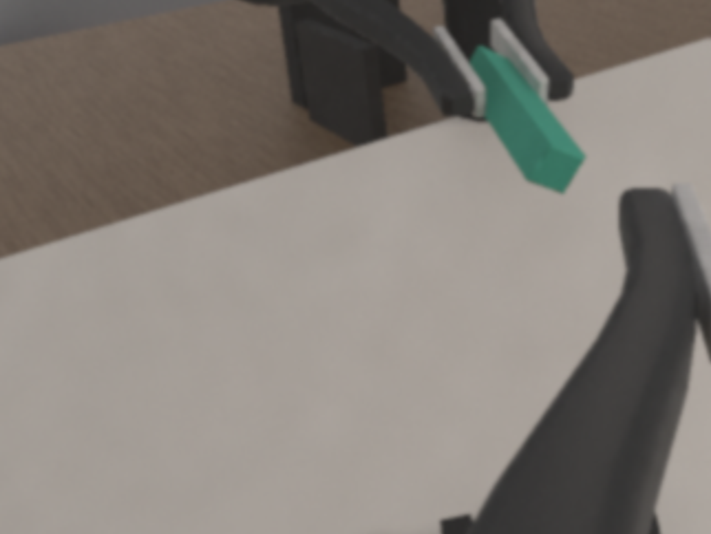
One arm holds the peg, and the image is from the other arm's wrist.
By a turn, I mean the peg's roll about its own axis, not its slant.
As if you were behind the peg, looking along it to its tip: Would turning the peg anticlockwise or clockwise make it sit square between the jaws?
clockwise
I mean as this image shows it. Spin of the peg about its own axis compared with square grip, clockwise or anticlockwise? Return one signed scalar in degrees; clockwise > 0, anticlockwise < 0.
+30.7
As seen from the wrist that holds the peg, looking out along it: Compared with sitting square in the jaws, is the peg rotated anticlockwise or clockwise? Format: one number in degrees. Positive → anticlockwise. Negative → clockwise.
+30.7
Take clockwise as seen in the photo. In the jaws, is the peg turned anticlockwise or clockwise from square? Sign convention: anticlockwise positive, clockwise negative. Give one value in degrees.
-30.7
